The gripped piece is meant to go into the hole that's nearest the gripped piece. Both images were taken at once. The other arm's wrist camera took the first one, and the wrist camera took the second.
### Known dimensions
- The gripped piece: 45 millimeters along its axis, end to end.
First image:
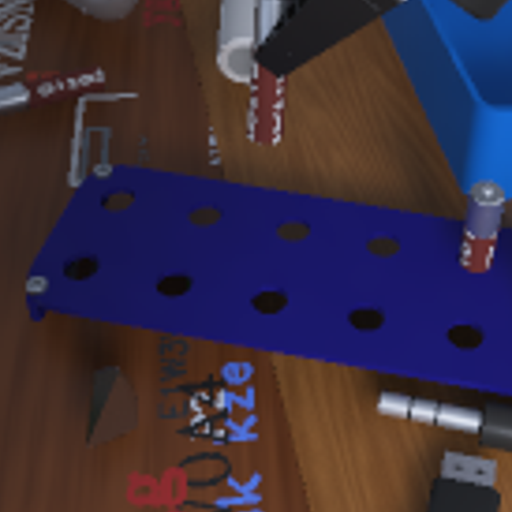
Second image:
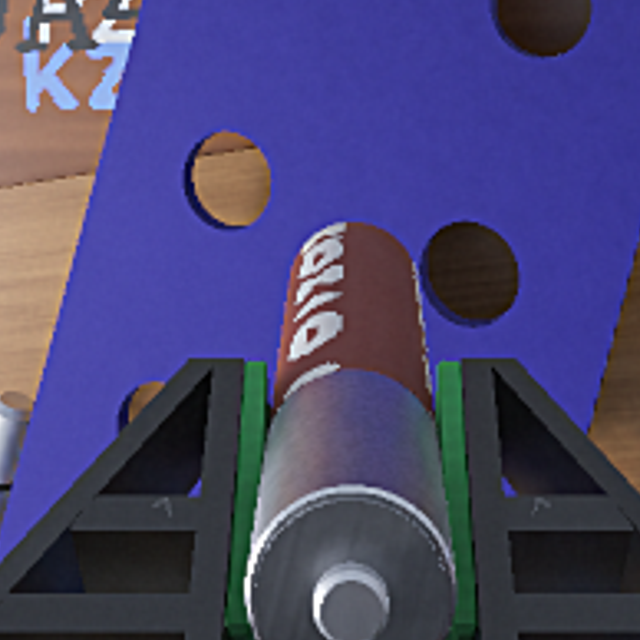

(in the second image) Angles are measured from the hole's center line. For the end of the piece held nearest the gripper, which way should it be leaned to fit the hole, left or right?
left
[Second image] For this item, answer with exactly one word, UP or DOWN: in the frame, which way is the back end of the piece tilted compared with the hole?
DOWN
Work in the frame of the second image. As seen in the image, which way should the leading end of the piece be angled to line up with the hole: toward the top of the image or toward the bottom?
bottom
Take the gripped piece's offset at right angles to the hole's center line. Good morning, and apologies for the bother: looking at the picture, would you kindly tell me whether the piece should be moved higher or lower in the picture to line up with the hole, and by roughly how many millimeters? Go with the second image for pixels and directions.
Lower, by 8 mm
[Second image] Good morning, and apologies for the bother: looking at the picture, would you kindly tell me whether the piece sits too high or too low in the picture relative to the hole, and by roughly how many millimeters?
Too high, by 8 mm
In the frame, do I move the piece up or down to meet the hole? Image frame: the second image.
down
